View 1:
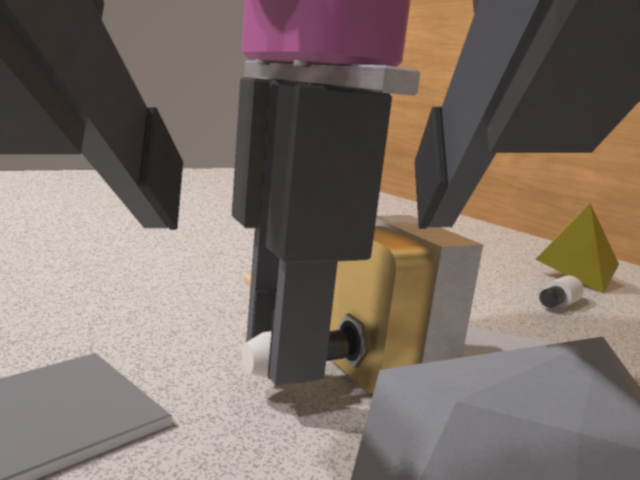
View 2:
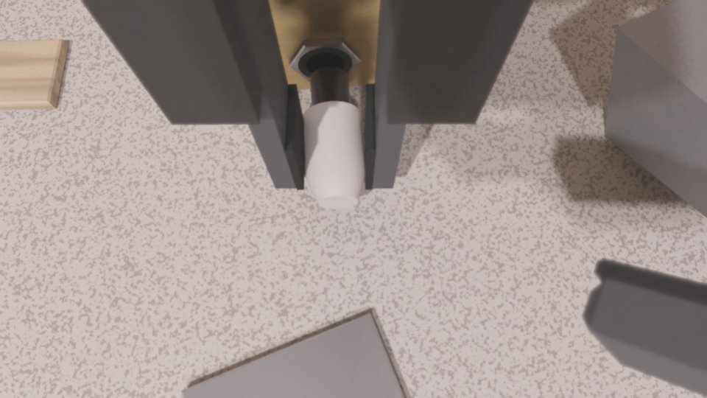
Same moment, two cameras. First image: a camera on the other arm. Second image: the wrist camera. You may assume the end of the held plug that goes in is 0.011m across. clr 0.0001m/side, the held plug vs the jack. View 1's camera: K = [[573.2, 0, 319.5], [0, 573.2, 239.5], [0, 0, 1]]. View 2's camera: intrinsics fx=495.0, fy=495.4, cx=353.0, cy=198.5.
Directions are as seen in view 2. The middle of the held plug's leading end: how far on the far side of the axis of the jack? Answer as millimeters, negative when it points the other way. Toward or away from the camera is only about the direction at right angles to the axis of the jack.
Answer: 0
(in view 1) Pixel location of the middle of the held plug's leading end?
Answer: (344, 343)
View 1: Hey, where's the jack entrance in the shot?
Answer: (349, 340)
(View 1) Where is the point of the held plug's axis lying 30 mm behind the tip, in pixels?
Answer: (272, 354)
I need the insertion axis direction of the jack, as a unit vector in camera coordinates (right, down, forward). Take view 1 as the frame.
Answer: [0.87, -0.04, 0.49]
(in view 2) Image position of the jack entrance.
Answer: (325, 64)
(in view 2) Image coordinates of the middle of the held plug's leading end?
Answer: (328, 73)
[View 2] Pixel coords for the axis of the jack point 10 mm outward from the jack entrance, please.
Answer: (327, 94)
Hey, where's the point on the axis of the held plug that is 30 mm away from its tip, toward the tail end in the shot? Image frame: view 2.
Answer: (335, 169)
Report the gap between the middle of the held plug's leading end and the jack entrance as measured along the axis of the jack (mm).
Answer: 3 mm
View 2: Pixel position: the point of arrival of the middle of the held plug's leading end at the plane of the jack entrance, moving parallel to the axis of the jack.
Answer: (328, 65)
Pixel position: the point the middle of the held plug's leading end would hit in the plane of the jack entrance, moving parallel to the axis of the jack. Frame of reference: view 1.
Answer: (350, 342)
